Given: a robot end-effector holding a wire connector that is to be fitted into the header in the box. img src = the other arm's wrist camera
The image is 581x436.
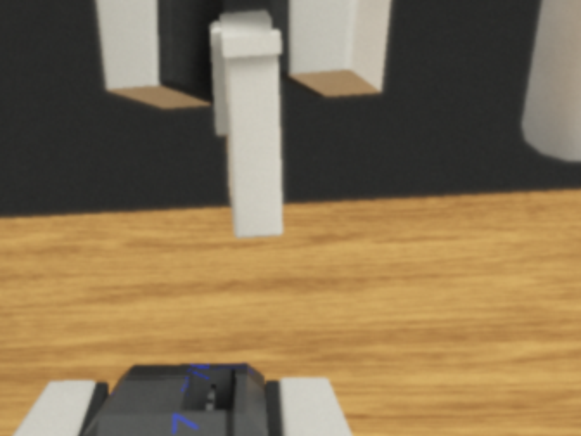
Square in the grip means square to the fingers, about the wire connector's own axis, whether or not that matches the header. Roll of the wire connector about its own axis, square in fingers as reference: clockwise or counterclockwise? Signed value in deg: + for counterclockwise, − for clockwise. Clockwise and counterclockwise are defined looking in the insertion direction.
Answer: +19

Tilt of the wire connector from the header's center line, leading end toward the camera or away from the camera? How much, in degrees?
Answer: away, 14°

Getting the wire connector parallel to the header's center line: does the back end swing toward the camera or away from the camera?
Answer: away

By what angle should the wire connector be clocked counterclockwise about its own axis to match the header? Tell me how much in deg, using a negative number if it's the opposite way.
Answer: -2

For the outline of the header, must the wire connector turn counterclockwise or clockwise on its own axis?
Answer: clockwise

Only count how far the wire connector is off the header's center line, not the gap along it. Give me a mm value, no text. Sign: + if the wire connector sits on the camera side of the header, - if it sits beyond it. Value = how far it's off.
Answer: -1.7

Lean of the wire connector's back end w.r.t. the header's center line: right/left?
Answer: left

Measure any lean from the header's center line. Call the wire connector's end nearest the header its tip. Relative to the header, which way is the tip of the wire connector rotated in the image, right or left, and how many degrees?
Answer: Right, 2 degrees

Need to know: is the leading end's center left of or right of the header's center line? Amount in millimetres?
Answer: right, 5.9 mm

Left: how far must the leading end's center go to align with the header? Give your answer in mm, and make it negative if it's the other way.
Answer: +5.9

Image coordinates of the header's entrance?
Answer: [210, 387]

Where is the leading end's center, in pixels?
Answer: [253, 208]

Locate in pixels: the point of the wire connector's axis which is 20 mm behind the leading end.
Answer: [247, 42]

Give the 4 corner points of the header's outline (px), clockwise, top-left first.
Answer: [191, 369], [235, 368], [232, 410], [179, 410]

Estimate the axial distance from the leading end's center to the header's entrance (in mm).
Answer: 22.3 mm

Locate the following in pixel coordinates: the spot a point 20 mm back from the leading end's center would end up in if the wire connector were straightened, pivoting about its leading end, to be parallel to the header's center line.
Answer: [251, 42]

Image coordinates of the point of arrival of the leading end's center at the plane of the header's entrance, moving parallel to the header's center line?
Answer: [256, 384]

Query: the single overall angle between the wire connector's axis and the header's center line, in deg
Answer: 14°
